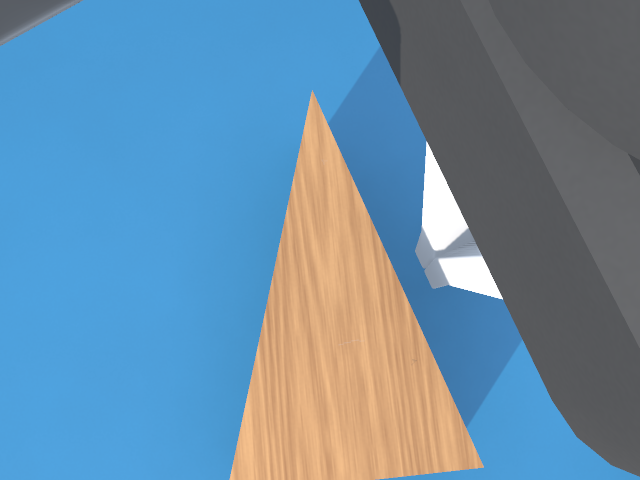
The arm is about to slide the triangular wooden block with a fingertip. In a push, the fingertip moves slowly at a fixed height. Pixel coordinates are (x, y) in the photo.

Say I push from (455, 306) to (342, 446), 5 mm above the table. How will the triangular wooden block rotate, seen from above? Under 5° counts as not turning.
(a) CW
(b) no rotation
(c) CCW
a

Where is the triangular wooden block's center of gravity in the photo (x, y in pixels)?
(337, 347)
